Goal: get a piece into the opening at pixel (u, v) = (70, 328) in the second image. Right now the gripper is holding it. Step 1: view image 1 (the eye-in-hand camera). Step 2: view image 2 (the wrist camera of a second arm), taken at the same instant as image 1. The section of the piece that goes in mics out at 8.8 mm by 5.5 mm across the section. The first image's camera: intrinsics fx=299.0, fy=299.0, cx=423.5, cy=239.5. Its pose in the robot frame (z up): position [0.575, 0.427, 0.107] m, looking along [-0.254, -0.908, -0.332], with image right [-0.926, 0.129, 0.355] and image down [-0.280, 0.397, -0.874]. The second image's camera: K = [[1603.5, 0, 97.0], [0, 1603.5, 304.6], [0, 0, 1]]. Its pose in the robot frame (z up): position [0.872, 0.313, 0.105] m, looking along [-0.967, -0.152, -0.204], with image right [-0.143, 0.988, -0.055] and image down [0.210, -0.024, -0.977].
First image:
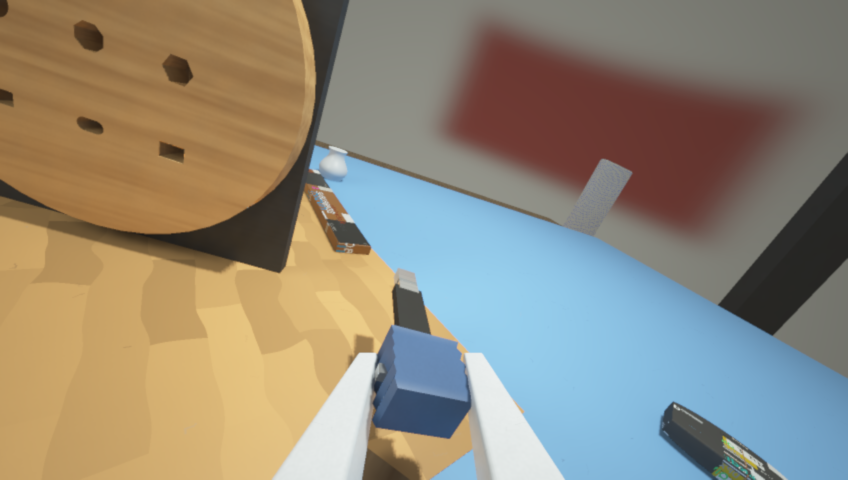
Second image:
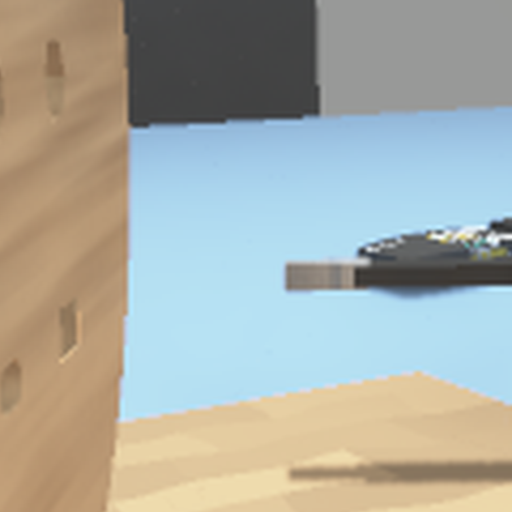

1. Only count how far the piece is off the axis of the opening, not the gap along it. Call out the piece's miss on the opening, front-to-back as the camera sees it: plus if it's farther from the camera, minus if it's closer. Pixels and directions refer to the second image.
+116.2 mm
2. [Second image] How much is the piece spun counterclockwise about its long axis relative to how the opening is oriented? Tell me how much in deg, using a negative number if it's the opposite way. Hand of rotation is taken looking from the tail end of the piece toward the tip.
-3.3
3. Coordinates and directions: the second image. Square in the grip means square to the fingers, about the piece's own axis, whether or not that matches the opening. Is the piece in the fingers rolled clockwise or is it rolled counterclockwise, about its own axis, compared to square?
Clockwise
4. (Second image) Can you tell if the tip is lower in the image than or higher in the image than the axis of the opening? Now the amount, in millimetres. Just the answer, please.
8.4 mm higher
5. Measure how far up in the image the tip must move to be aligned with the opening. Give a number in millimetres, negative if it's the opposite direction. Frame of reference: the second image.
-8.4
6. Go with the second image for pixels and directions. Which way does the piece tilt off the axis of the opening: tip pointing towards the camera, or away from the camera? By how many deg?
4.5° towards
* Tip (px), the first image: [404, 274]
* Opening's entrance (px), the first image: [171, 152]
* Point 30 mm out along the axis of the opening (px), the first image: [111, 161]
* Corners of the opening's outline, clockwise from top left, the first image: [159, 141], [184, 149], [182, 163], [158, 155]
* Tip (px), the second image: [284, 275]
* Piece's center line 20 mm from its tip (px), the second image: [382, 273]
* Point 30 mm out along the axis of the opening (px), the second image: [285, 326]
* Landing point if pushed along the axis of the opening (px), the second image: [197, 276]
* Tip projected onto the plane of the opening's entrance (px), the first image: [403, 258]
